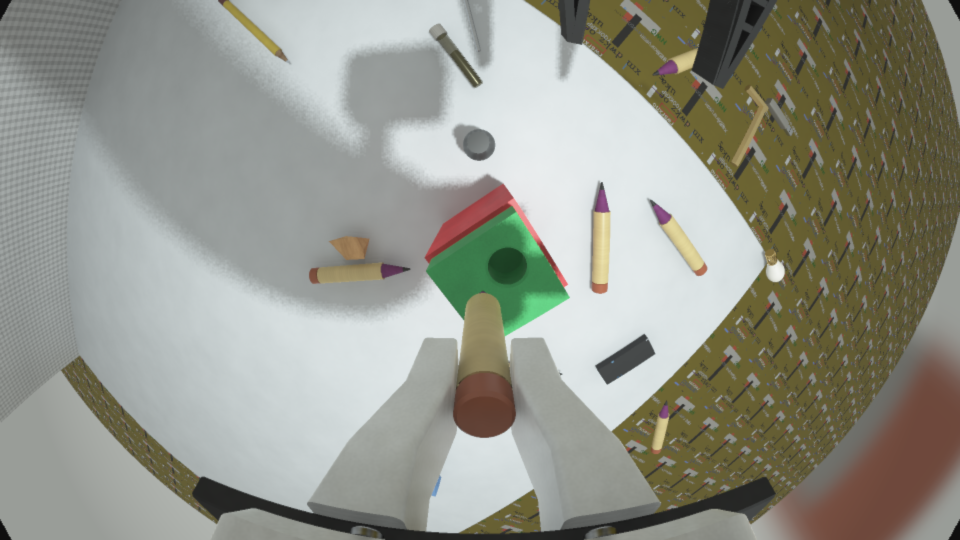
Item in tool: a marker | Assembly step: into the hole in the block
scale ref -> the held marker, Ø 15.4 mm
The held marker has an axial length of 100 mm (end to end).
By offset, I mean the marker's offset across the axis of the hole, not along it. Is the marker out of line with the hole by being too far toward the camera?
No

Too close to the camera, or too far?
Too far.

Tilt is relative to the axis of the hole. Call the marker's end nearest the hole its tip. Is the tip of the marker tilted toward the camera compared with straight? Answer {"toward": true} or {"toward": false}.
{"toward": false}

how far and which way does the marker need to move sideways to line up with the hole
14.0 mm right
